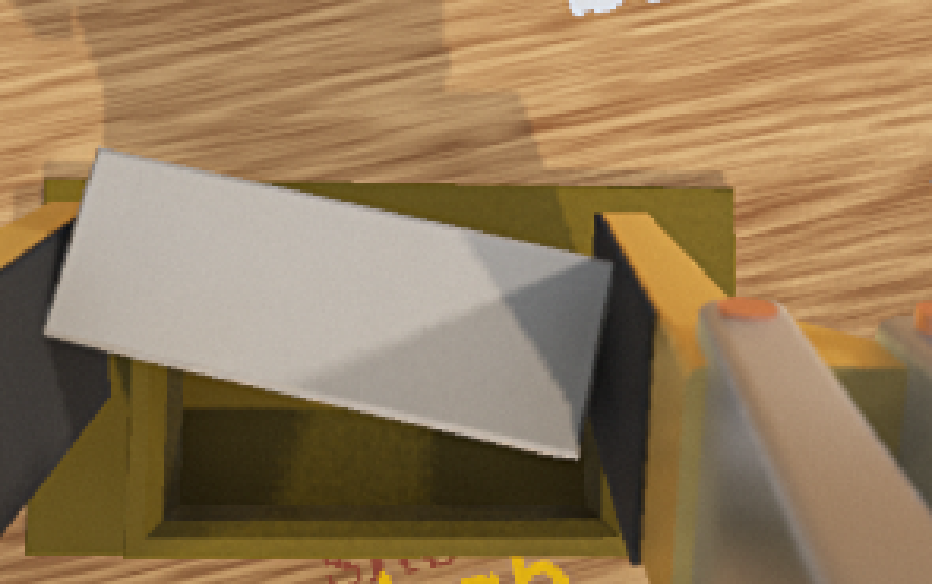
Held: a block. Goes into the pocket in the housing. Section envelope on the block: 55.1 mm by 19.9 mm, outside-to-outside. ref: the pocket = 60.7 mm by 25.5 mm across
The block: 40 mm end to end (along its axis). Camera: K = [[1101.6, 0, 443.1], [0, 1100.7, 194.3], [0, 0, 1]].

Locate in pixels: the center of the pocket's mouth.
[386, 427]
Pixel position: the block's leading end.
[360, 334]
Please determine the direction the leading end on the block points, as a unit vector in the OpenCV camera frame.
[0.00, 0.22, 0.98]
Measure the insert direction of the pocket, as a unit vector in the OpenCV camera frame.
[-0.06, 0.12, 0.99]
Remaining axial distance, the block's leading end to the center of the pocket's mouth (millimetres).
Hard to tell from nearly end-on: roughly 0 to 6 mm. A look from the side would settle it.
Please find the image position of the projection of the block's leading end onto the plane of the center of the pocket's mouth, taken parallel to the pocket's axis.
[360, 334]
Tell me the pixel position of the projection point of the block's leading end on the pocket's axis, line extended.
[386, 429]
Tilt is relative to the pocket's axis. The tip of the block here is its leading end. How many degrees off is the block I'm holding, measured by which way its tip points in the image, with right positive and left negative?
3°
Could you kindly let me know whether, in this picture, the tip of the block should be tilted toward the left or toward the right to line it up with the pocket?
The tip should be tilted toward the left.
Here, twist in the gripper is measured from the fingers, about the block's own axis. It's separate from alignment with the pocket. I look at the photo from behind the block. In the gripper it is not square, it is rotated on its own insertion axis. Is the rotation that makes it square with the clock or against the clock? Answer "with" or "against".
against
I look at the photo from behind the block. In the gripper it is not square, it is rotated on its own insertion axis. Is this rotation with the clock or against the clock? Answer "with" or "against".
with
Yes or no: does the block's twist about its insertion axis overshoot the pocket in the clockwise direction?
Yes
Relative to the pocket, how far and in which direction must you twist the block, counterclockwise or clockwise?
Twist it 13° counterclockwise.
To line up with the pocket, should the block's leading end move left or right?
Right
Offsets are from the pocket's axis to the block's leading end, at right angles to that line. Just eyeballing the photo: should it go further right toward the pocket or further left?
It should go further right.
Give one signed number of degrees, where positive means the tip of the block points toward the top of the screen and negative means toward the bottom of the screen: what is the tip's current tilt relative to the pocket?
-6
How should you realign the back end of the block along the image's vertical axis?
Tilt it down
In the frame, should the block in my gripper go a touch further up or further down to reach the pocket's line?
down
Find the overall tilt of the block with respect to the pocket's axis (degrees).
7°
